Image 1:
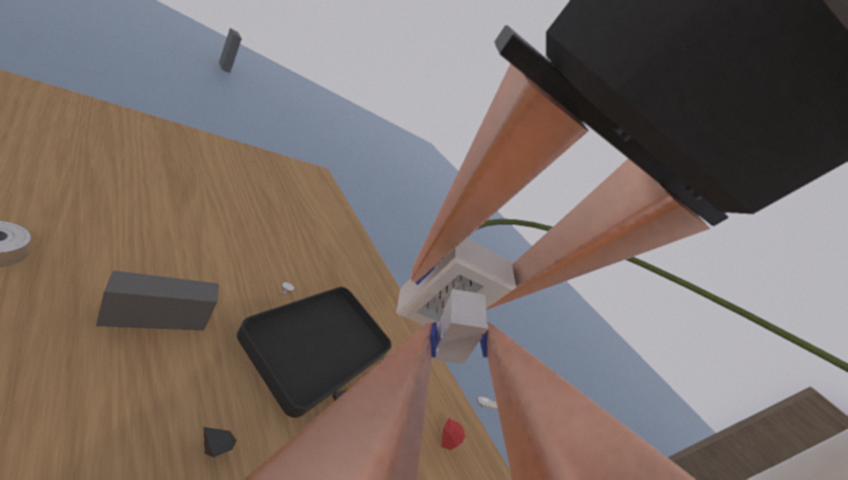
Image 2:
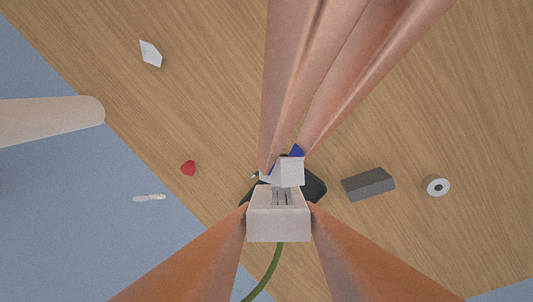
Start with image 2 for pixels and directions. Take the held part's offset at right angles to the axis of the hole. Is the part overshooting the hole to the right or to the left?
left
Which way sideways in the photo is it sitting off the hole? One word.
left
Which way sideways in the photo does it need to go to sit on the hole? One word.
right
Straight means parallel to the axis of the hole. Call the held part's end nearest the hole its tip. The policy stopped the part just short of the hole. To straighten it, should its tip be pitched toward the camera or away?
Its tip should be pitched away from the camera.
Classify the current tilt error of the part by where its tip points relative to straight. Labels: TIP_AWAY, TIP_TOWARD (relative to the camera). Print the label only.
TIP_TOWARD
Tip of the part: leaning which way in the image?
Right
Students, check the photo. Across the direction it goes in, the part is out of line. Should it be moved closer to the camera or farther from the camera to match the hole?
Farther
